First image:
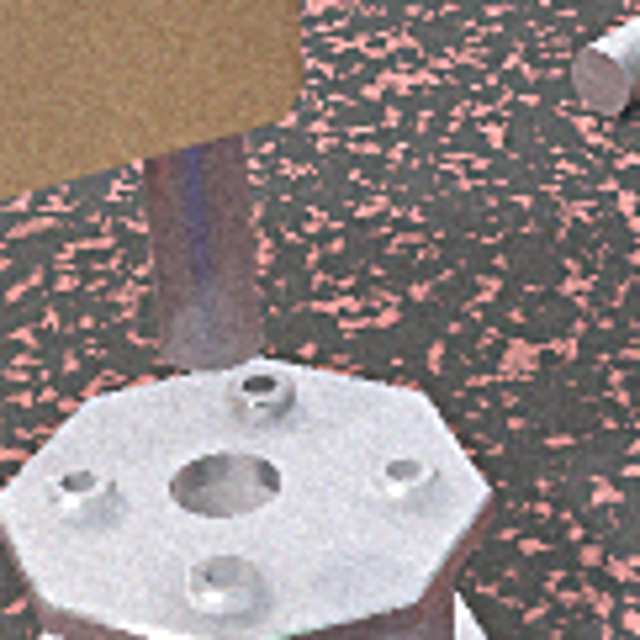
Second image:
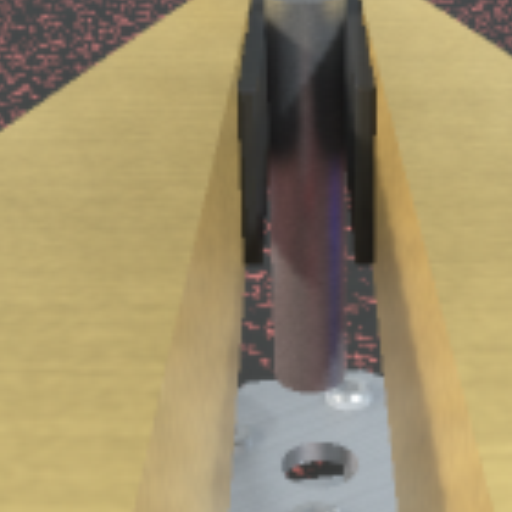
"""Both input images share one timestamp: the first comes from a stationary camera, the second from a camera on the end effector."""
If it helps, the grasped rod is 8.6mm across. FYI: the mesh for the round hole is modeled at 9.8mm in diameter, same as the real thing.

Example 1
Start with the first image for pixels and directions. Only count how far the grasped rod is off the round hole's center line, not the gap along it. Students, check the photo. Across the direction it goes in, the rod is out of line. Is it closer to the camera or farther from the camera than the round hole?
Farther
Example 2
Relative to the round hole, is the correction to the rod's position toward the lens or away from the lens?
Toward the lens
